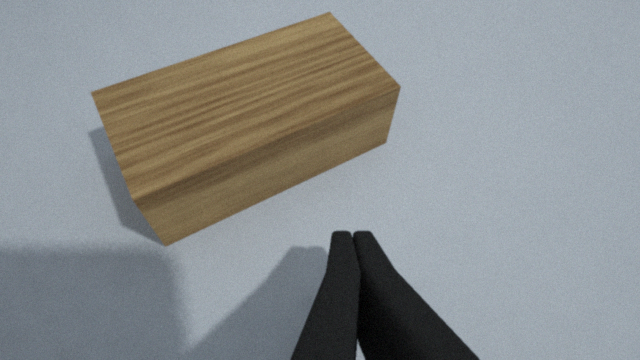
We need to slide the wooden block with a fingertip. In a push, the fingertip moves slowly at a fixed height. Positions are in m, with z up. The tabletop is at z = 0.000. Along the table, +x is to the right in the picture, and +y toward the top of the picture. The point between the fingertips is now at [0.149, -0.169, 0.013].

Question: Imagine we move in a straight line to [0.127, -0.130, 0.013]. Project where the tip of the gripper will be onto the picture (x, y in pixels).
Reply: [263, 132]

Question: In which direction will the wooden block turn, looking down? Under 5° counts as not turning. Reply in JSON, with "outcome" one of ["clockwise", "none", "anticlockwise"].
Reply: {"outcome": "none"}
